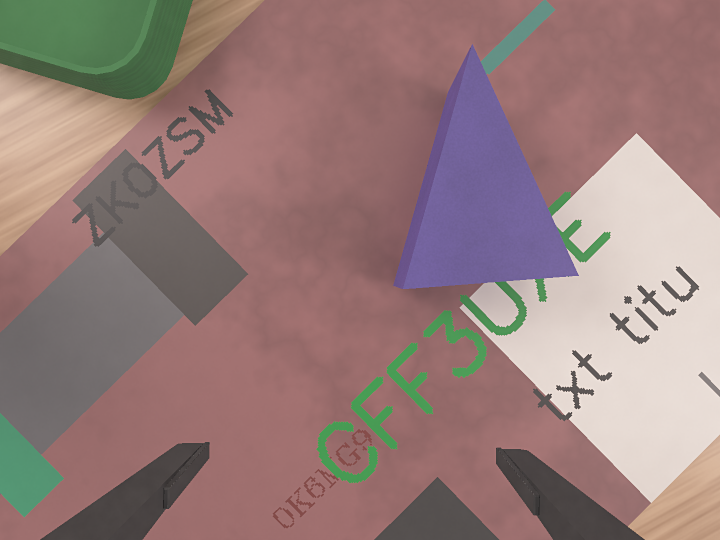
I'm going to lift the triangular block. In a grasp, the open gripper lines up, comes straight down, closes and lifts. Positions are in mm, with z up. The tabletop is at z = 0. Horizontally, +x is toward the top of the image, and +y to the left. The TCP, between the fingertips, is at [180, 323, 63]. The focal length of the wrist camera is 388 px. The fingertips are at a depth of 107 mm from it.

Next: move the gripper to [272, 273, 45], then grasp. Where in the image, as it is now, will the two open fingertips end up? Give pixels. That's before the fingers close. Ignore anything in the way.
[384, 141] and [625, 147]

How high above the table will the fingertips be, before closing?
45 mm

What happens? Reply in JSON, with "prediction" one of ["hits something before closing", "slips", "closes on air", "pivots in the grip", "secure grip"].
{"prediction": "closes on air"}

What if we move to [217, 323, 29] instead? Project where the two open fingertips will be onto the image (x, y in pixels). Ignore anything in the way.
[246, 305] and [461, 309]

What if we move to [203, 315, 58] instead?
[246, 363] and [517, 369]
